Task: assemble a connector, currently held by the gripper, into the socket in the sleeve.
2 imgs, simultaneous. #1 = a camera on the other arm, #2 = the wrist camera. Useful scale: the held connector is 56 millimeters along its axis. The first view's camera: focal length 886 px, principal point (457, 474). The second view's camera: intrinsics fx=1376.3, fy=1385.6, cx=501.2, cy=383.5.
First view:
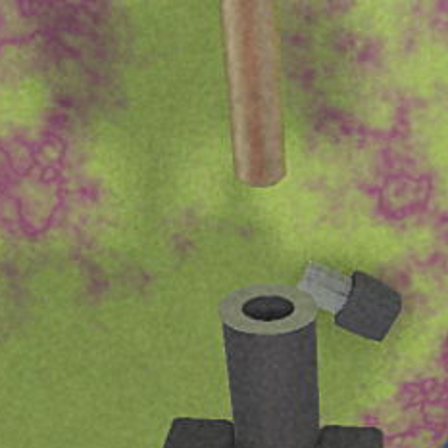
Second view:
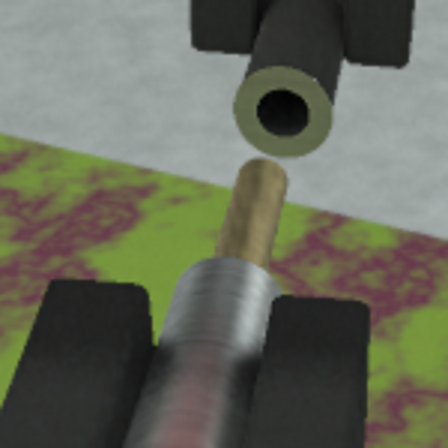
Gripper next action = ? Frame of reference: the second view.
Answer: It's lined up and straight, so push it straight in.
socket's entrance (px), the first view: (268, 308)
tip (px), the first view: (260, 180)
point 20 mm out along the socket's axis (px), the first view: (249, 64)
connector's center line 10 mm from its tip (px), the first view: (251, 43)
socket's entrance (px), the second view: (283, 113)
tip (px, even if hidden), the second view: (263, 176)
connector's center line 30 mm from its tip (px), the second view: (200, 412)
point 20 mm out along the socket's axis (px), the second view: (251, 233)
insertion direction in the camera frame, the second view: [-0.01, -0.60, 0.80]
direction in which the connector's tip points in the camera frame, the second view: [-0.01, -0.60, 0.80]
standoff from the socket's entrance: 11.4 mm
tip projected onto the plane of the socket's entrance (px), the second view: (281, 112)
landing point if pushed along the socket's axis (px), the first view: (270, 308)
